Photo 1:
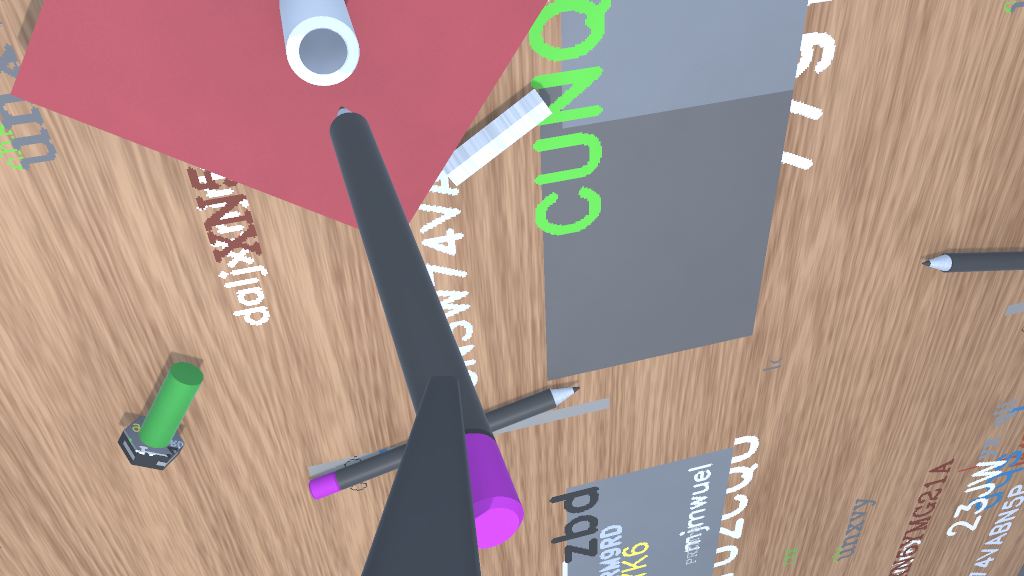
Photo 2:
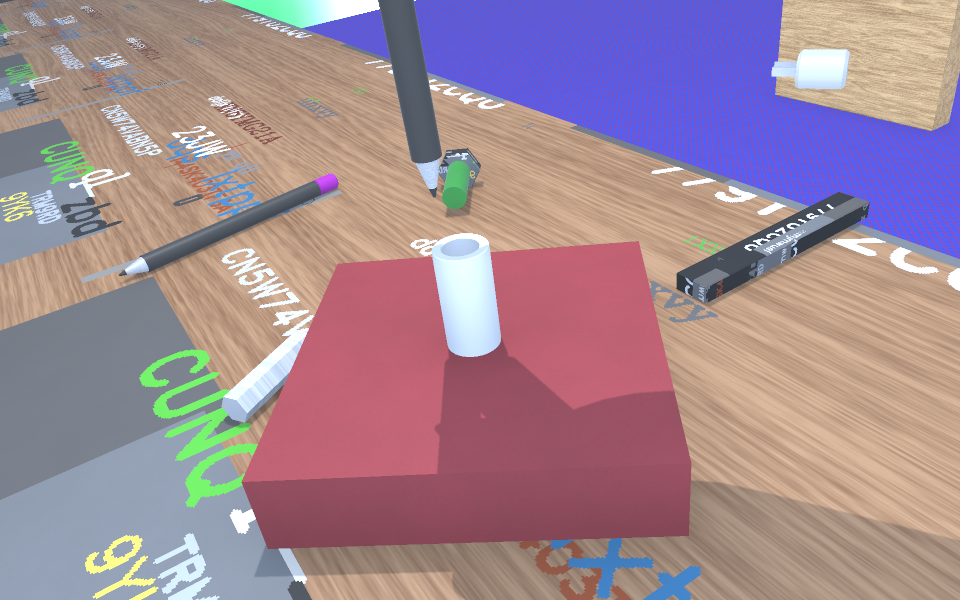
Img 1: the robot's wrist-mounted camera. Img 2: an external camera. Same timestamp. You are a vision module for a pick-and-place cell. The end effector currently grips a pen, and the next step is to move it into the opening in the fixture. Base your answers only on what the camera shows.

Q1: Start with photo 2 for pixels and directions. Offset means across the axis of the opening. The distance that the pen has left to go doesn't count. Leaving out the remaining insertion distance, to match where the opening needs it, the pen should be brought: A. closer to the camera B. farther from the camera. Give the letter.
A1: A
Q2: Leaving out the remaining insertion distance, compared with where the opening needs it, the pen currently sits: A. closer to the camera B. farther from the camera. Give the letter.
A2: B
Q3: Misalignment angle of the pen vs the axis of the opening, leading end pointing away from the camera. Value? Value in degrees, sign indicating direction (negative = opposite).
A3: +2
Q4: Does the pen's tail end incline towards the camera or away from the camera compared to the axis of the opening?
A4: towards
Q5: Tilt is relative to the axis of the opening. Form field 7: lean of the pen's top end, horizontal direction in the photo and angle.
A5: Left, 2°
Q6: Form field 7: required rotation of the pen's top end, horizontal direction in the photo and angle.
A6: Right, 2°
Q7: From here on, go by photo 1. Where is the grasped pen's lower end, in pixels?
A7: (341, 108)
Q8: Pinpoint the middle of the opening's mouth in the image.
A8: (323, 52)
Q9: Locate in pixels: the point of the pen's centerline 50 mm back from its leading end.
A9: (375, 203)
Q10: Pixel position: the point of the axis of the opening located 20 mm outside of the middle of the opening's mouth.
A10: (330, 82)
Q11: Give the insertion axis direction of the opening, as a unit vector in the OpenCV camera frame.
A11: [-0.26, -0.58, 0.77]
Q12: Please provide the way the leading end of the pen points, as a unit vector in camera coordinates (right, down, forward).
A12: [-0.30, -0.56, 0.77]
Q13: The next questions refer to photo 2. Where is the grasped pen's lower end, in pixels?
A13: (434, 196)
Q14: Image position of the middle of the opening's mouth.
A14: (460, 246)
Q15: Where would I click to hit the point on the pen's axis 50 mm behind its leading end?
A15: (403, 38)
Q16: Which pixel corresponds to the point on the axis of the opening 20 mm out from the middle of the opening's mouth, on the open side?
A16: (451, 189)
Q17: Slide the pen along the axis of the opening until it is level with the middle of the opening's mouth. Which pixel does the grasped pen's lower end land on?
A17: (441, 238)
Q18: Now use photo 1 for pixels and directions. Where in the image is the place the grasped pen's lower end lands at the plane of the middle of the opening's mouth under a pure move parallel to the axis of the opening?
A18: (335, 84)
